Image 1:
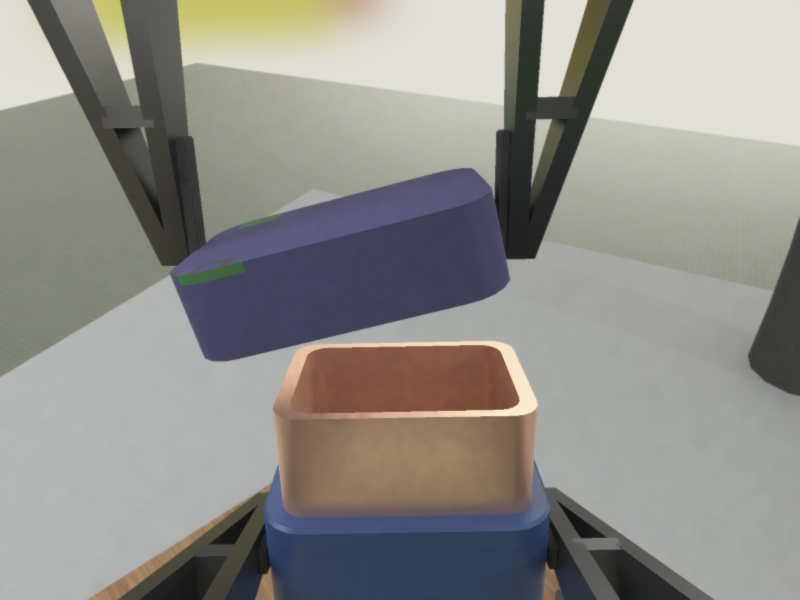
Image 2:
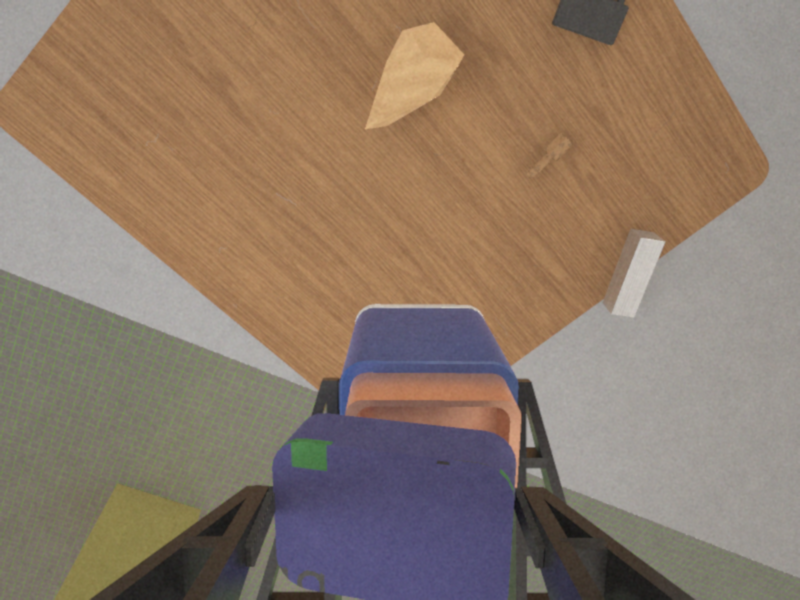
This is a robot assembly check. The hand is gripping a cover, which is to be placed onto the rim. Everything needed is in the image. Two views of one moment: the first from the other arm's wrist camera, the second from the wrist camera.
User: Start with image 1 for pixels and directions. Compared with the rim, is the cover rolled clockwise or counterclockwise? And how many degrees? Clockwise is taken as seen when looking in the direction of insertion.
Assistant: 0°
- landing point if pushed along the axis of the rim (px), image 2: [402, 456]
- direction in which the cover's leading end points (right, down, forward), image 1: [0.25, 0.91, 0.33]
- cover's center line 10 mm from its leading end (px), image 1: [342, 238]
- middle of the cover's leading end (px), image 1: [358, 292]
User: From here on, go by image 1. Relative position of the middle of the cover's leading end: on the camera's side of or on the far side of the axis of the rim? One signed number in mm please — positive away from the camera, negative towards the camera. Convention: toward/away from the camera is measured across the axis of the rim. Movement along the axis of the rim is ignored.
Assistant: -0.3
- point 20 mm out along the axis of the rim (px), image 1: [402, 272]
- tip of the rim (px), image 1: [404, 375]
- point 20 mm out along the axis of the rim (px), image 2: [437, 498]
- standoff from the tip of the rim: 16.5 mm
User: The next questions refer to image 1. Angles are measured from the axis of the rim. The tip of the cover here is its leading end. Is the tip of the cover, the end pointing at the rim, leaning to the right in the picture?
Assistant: Yes
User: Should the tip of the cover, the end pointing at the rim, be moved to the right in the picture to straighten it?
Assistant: No
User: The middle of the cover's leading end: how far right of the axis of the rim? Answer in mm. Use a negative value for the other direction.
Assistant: -7.7
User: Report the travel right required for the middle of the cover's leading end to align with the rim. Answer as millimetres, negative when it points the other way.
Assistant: 7.7
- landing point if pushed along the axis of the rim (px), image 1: [362, 377]
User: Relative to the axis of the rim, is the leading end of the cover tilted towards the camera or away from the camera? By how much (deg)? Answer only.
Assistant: 0°
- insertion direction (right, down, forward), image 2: [0.00, -0.23, 0.97]
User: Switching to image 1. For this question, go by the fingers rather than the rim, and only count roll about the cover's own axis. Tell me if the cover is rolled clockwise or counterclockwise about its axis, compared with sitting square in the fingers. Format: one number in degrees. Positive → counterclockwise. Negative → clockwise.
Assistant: 0
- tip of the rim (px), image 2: [432, 454]
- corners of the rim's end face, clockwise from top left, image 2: [344, 399], [522, 400], [515, 507], [346, 506]
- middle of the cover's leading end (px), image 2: [402, 492]
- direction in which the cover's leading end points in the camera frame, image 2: [0.23, -0.23, 0.95]
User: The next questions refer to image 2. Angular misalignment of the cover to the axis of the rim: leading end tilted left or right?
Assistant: right
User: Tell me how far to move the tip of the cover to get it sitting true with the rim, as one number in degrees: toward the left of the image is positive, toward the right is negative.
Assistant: 13°
